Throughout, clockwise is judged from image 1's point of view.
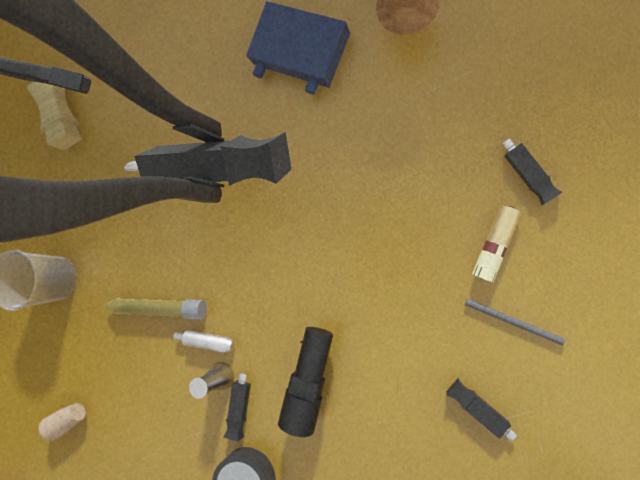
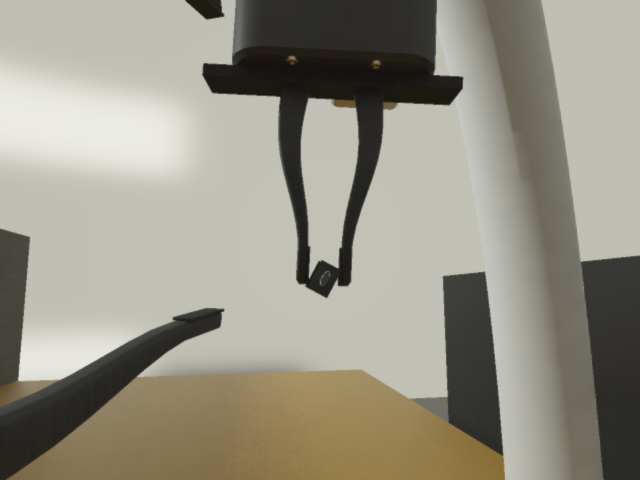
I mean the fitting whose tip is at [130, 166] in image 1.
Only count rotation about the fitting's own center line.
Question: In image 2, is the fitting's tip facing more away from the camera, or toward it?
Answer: toward
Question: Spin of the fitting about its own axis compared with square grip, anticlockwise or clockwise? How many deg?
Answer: 25 degrees anticlockwise
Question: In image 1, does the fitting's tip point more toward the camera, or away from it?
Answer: away
